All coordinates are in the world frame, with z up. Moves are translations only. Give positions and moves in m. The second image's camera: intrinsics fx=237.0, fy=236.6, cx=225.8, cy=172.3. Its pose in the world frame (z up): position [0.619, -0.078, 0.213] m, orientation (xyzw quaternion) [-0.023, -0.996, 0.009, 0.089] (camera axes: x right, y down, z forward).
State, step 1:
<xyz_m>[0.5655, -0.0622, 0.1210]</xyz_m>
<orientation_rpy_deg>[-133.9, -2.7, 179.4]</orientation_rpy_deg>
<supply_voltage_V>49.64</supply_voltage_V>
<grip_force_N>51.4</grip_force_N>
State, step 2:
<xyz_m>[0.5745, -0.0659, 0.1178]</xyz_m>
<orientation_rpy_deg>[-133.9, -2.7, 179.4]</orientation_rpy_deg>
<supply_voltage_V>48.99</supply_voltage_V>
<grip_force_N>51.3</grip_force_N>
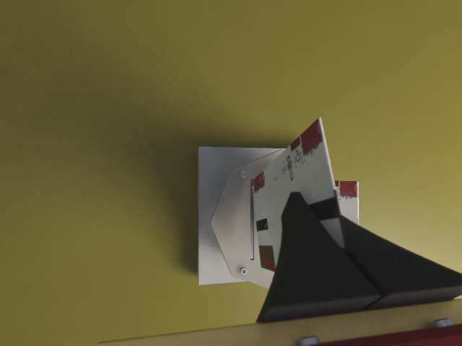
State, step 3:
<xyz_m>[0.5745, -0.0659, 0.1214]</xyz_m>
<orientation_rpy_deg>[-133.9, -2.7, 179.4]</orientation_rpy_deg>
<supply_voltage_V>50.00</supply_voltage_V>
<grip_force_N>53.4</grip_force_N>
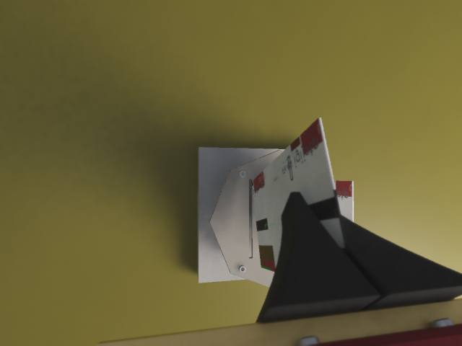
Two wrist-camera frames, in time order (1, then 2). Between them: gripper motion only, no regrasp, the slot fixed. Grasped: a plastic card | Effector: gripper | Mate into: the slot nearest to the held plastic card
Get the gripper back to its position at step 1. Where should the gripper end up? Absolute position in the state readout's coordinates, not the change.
[0.5655, -0.0622, 0.1210]
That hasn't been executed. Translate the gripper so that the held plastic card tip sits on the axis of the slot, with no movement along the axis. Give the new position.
[0.5742, -0.0659, 0.1214]
